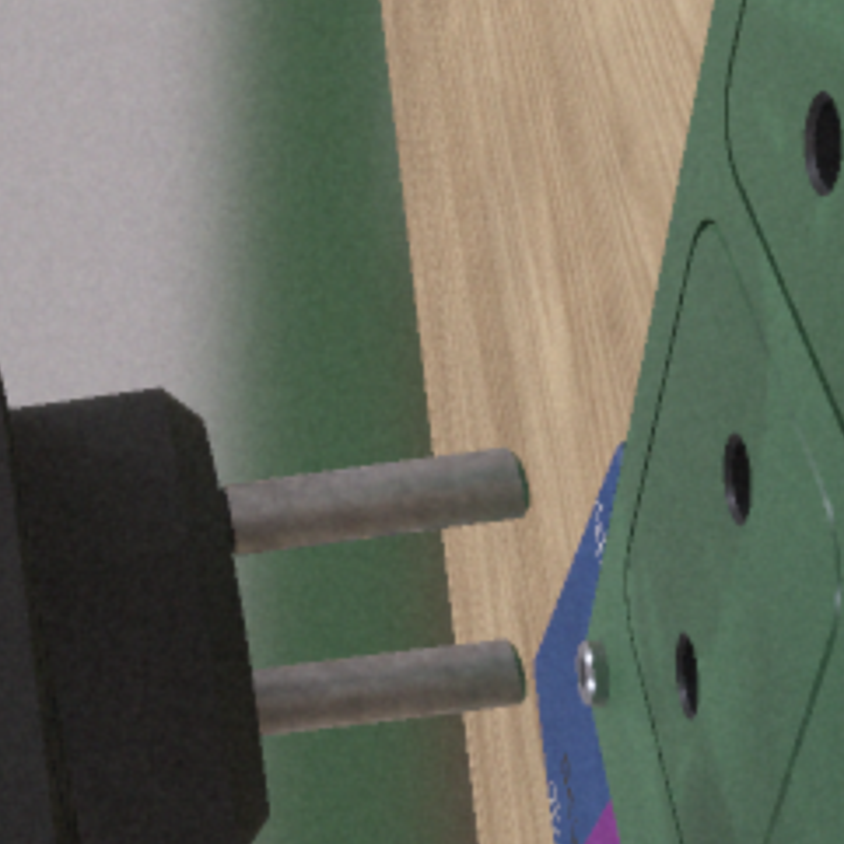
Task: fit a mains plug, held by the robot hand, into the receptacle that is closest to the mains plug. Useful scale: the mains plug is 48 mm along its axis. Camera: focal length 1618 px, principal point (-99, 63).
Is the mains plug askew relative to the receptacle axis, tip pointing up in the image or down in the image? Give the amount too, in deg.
11° up
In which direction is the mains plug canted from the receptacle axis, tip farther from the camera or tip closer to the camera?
farther
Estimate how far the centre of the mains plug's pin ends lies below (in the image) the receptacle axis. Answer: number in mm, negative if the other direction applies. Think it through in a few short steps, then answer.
Tip at (520, 580), receptacle at (710, 581)
Gap along the axis ≈ 11.9 mm
Pushed straight in, it lands at (714, 594)
Its miss has a component of 12.2 px down in the image
Scale that way ≈ 16.21 px/mm
Offset = 12.2 / 16.21 = 0.8 mm
Answer: 0.8
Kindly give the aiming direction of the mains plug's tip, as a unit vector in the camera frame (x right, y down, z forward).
[0.98, -0.16, -0.10]
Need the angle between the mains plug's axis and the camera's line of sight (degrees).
79
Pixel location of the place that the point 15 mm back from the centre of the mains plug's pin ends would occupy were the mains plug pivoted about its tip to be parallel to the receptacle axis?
(287, 564)
